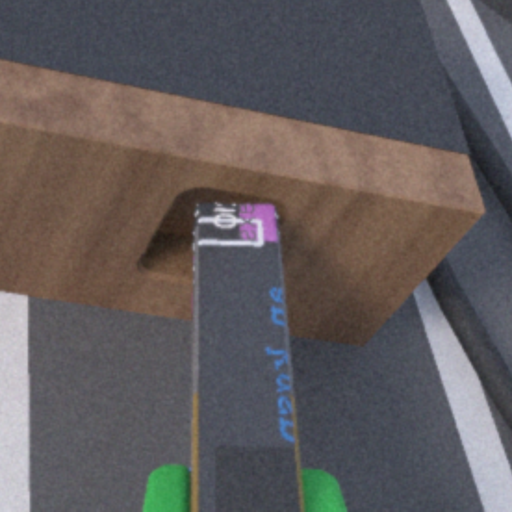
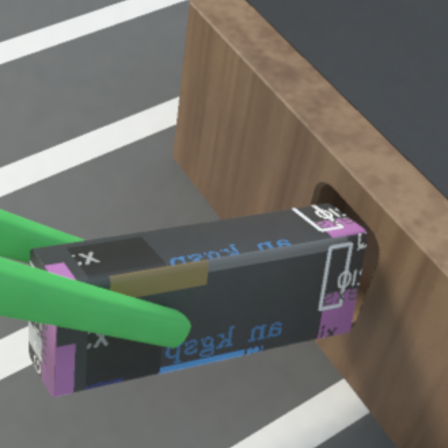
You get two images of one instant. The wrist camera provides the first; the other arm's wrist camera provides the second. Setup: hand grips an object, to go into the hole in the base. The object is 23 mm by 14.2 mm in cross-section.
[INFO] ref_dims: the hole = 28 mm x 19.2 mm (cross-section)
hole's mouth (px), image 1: [210, 240]
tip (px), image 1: [233, 251]
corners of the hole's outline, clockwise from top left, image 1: [185, 186], [290, 205], [232, 289], [135, 273]
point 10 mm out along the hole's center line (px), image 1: [213, 294]
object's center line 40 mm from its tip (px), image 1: [242, 486]
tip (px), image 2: [337, 267]
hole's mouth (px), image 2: [334, 256]
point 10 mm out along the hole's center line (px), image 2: [294, 273]
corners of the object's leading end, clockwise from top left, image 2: [325, 200], [369, 232], [349, 335], [309, 299]
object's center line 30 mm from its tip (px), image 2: [203, 292]
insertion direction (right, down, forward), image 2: [0.89, -0.30, 0.36]
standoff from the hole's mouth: 2.4 mm
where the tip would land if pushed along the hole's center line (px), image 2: [347, 263]
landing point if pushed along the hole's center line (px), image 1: [232, 238]
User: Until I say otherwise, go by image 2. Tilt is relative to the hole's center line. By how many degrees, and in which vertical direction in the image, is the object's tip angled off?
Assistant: 10° down
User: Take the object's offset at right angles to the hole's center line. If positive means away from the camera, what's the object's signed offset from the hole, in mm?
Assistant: -3.4 mm
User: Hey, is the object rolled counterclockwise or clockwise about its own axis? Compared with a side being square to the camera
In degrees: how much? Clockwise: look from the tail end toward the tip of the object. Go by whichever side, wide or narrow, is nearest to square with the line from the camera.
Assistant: clockwise, 35°
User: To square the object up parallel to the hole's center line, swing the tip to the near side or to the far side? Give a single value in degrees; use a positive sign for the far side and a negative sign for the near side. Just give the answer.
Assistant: -4
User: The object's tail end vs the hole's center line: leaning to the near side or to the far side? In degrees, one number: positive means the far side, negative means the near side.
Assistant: -4
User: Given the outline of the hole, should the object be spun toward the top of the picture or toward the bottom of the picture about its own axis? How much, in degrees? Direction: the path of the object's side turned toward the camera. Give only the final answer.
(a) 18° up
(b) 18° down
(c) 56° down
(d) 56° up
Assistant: b
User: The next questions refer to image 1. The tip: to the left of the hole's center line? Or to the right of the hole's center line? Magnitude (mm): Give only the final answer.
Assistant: right, 4.0 mm
